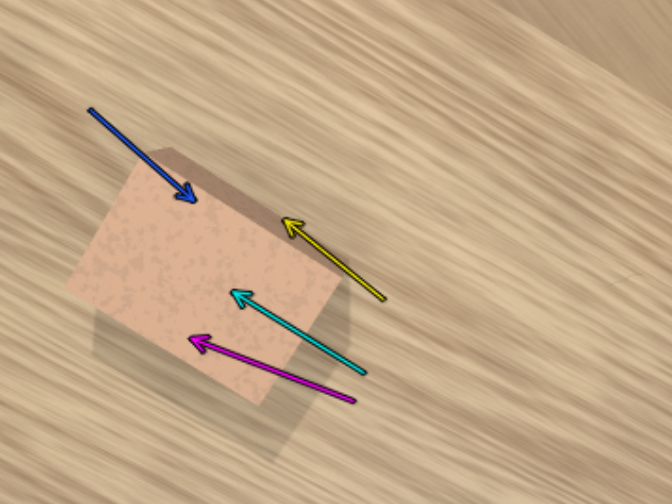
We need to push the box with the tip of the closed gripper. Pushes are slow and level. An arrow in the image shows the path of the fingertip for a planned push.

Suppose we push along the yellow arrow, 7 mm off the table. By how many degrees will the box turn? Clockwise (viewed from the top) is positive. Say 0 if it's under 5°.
-38
